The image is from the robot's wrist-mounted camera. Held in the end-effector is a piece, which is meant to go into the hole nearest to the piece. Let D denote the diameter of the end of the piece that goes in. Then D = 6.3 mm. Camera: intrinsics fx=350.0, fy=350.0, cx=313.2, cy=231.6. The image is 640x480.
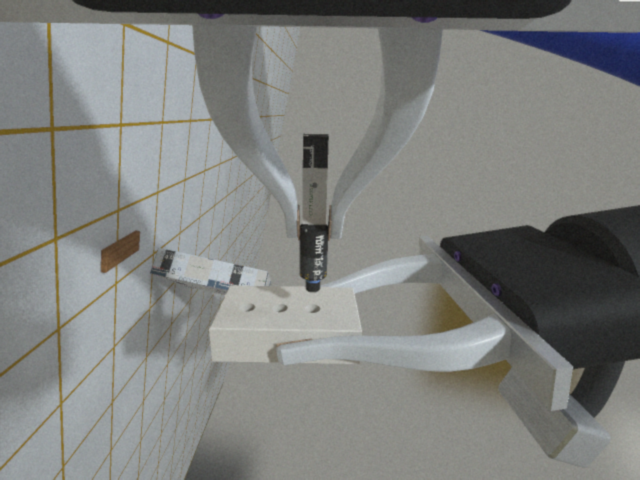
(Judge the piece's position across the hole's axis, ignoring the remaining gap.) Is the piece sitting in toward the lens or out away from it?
in
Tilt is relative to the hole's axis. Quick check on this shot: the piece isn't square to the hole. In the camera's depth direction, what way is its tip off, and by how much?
Away from the camera, 3°
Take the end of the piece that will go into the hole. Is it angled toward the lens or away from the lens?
Away from the lens
